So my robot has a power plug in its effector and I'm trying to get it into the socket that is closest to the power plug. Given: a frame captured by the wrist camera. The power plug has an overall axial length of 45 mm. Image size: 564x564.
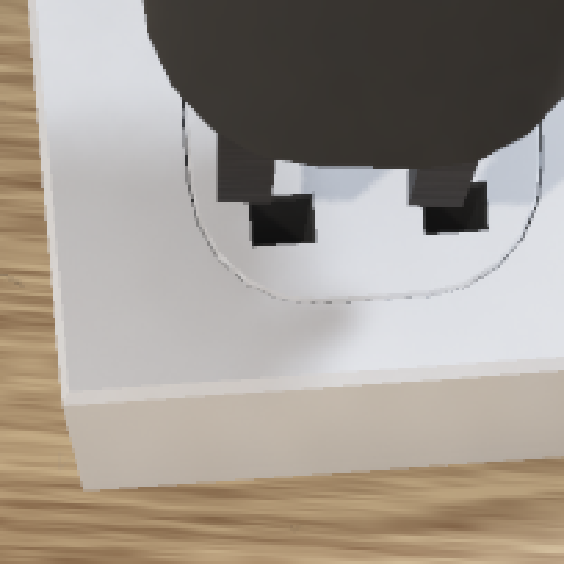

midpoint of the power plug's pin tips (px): (340, 102)
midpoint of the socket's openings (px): (363, 135)
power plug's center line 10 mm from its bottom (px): (355, 18)
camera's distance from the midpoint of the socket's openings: 16.3 cm
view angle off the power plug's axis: 40°
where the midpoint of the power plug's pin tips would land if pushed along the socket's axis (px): (327, 180)
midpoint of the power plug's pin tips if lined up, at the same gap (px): (381, 53)
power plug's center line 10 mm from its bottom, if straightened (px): (355, 18)
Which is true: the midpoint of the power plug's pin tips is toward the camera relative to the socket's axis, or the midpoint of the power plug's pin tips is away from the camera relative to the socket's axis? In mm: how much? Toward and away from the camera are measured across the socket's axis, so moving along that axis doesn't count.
toward, 6.2 mm
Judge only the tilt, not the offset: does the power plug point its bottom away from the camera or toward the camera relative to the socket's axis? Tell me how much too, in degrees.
0°
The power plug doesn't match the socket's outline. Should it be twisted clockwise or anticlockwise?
anticlockwise
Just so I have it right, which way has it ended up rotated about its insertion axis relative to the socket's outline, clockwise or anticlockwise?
Clockwise
